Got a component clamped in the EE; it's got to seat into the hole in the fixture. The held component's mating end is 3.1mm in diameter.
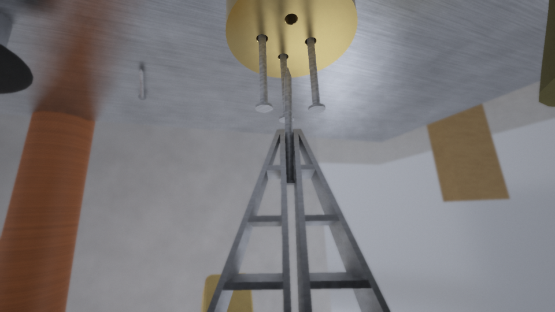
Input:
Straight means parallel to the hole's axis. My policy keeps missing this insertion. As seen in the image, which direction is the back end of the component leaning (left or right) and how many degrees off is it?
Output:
Left, 2 degrees

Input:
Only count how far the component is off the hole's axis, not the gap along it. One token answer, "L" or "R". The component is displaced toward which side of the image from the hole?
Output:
L

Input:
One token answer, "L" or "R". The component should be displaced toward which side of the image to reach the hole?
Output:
R

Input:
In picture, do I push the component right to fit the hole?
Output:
Yes

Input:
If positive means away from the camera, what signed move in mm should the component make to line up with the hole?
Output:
-11.6 mm
